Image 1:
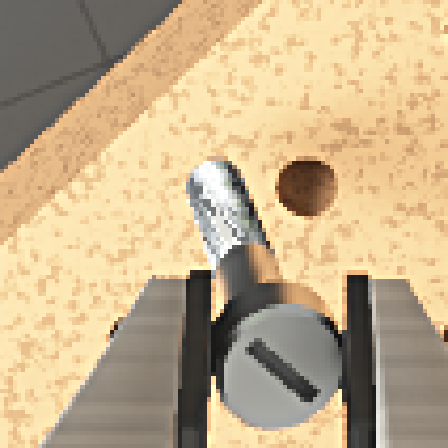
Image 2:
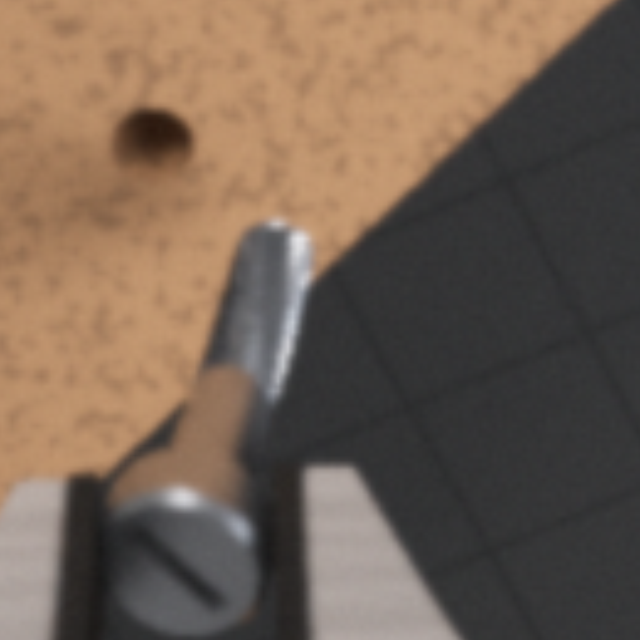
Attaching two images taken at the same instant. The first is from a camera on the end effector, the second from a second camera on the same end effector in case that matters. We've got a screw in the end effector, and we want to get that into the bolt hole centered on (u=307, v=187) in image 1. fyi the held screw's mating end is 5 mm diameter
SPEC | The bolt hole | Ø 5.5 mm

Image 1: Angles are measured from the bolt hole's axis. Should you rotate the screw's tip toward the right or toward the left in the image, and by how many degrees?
Toward the right, 11°
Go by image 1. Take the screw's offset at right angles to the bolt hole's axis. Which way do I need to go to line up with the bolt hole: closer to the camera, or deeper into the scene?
Deeper into the scene.
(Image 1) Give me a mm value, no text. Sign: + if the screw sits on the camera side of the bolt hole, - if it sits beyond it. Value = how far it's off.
3.5
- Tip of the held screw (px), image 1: [214, 184]
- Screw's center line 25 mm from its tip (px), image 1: [271, 340]
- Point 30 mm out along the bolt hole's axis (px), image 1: [308, 376]
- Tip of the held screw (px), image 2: [276, 251]
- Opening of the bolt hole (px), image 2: [152, 144]
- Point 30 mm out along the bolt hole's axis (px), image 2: [142, 441]
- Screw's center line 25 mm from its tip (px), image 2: [195, 517]
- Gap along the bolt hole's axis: 7.2 mm
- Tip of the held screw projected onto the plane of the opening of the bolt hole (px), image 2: [273, 187]
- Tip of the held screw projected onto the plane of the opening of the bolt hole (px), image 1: [218, 146]
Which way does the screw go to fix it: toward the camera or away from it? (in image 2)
Toward the camera, 3.3 mm.
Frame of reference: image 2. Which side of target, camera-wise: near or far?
Far.
